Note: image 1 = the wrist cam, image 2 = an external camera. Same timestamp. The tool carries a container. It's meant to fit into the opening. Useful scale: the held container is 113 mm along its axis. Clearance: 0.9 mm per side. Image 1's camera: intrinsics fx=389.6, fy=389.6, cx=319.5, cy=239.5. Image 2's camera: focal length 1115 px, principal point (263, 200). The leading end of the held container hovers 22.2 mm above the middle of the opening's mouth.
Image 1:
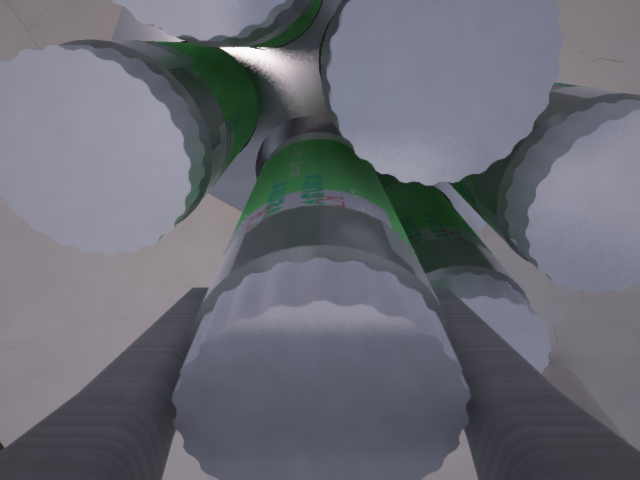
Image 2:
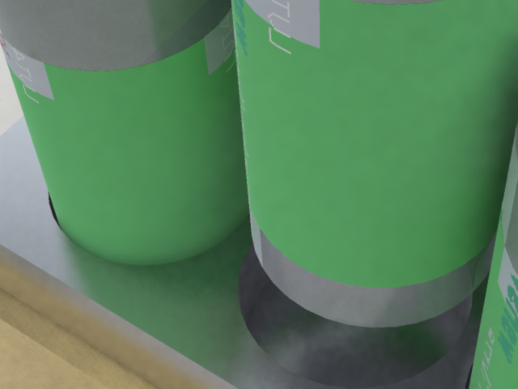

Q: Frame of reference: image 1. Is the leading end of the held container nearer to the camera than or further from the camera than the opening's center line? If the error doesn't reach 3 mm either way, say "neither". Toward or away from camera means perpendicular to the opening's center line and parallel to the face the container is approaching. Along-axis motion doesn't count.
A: neither

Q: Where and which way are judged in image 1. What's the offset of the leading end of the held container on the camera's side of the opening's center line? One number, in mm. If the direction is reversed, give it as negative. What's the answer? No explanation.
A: -1

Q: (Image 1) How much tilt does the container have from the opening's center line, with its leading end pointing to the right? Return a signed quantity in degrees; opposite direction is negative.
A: -1

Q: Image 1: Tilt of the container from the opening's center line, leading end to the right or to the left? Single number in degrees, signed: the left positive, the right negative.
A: 1

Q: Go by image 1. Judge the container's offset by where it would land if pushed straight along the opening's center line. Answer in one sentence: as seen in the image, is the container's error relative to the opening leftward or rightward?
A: Its error is rightward.
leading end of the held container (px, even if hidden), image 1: (317, 191)
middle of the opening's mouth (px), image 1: (310, 172)
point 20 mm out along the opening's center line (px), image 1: (308, 186)
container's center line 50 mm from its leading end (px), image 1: (318, 244)
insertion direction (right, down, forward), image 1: [0.00, -0.44, 0.90]
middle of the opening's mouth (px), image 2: (354, 284)
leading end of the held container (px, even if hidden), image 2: (374, 228)
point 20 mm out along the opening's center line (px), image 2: (355, 229)
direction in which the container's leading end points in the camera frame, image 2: [0.04, 0.63, 0.78]
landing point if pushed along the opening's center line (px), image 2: (371, 290)
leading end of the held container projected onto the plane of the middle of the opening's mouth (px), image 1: (318, 175)

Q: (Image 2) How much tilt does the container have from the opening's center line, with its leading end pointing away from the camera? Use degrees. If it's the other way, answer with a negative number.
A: 0

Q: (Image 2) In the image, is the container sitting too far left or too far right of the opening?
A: Right
